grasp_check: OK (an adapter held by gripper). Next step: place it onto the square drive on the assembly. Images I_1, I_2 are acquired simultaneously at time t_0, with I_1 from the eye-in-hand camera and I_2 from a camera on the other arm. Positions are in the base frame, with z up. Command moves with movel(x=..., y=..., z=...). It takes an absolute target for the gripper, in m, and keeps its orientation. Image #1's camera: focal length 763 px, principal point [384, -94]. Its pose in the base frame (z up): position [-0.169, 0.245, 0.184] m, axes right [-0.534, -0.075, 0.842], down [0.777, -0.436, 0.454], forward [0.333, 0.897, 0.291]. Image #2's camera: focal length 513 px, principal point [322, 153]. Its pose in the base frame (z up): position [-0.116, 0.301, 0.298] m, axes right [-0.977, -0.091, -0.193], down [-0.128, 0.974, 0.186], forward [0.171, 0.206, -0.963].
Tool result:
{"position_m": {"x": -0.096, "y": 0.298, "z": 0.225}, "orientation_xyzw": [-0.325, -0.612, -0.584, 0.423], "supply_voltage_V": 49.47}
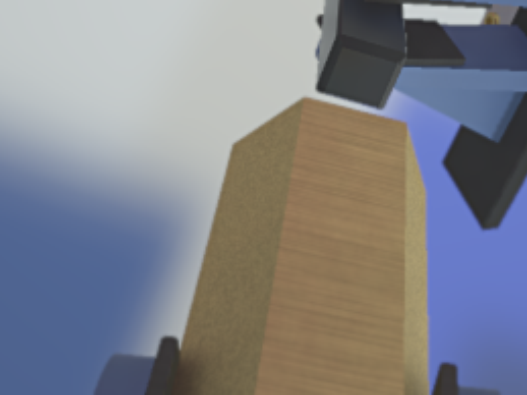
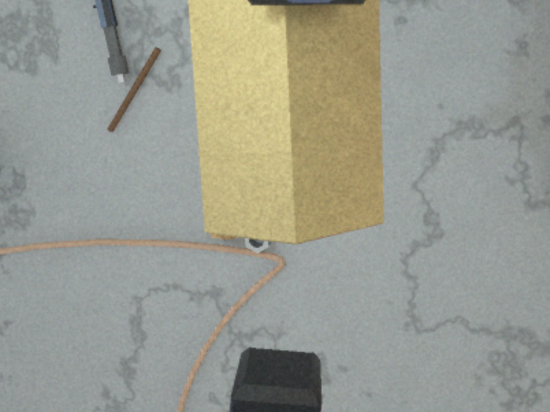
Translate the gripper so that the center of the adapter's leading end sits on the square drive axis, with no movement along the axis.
movel(x=-0.097, y=0.298, z=0.229)
